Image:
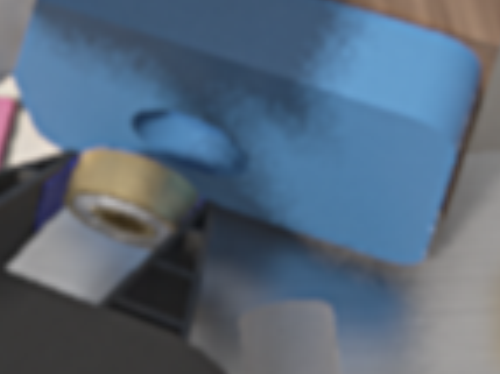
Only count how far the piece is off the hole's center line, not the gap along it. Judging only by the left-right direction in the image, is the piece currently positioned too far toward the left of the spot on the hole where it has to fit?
Yes
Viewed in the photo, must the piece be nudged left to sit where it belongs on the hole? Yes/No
No
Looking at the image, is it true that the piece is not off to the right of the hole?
Yes
